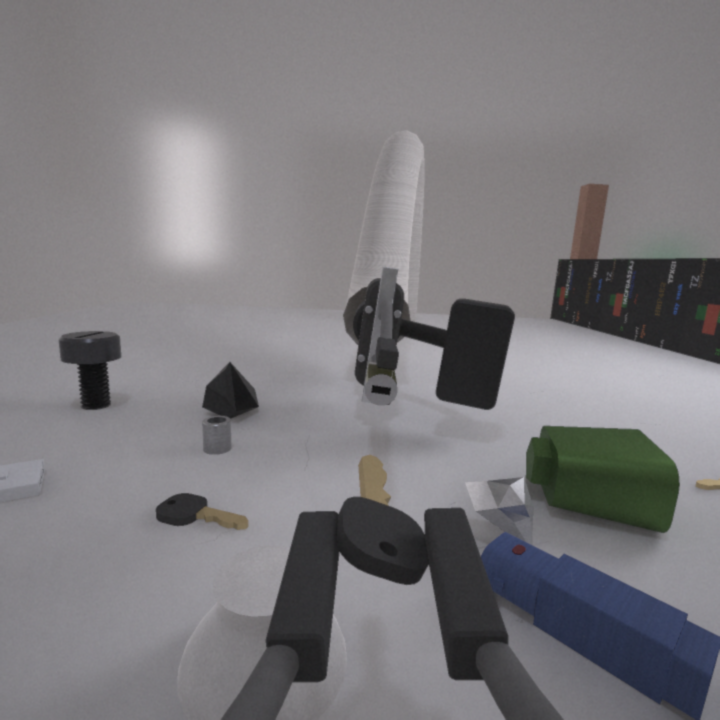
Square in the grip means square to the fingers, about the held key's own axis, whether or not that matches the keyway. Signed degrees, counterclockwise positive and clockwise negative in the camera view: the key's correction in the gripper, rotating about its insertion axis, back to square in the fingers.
26°
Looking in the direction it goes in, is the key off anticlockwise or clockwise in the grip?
clockwise
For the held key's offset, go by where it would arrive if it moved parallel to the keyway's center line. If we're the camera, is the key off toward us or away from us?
away from us
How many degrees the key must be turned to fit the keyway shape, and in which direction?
14° counterclockwise
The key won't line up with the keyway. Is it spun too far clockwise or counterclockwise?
It's spun 14° too far clockwise.
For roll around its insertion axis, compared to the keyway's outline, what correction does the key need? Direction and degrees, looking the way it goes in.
Counterclockwise 14°
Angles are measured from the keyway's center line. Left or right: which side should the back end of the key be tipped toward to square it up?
Left
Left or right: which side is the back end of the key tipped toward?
Right
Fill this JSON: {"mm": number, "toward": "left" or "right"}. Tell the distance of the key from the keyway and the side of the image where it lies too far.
{"mm": 3.9, "toward": "left"}
